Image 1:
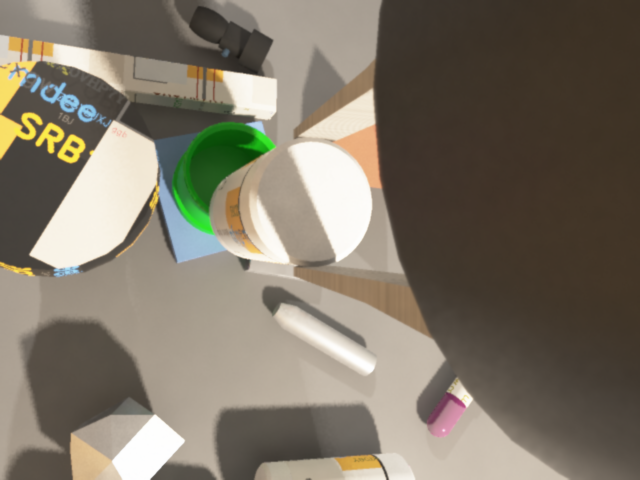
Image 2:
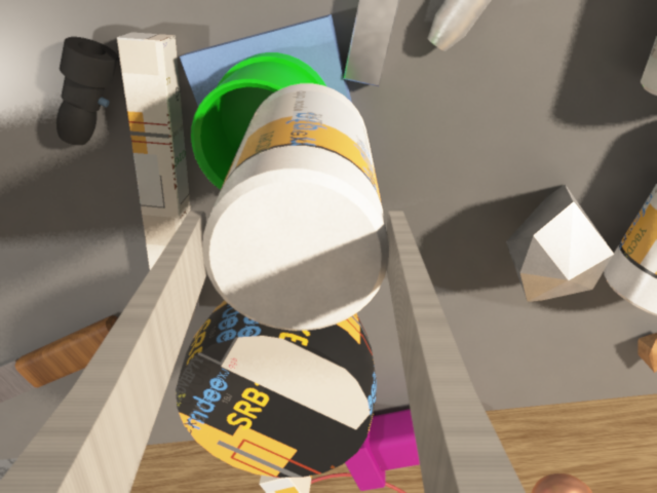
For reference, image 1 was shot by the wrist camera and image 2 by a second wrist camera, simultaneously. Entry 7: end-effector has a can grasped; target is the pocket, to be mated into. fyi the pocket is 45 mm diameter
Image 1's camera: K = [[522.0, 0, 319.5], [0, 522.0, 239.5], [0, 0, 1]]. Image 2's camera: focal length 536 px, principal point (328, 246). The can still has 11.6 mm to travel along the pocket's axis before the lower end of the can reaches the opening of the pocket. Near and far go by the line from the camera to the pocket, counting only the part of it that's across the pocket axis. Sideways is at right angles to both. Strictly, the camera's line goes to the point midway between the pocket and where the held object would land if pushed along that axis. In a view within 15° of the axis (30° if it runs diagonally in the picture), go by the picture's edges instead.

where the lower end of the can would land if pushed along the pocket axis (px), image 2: (312, 132)
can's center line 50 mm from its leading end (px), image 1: (284, 207)
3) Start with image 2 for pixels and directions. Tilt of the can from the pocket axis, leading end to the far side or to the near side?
far side
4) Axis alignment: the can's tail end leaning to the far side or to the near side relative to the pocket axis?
near side
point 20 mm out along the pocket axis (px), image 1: (244, 161)
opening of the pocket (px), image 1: (235, 171)
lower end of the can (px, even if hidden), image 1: (253, 213)
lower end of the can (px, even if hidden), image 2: (308, 142)
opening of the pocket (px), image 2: (254, 145)
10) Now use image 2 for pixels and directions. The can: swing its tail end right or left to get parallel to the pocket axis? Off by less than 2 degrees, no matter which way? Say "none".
left
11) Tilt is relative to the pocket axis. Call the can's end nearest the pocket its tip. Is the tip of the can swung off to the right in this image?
No.
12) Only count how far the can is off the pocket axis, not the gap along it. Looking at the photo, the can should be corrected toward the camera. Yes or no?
No
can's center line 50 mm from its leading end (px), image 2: (302, 198)
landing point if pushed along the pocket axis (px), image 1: (248, 217)
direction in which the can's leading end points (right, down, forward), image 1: [-0.36, 0.00, 0.93]
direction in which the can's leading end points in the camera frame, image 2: [0.00, -0.49, 0.87]
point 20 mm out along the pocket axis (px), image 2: (241, 163)
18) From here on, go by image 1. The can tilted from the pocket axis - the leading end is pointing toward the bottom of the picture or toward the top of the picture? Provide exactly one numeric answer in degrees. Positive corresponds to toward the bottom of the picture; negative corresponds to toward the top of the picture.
-6
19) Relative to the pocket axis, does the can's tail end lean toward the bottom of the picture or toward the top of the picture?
down
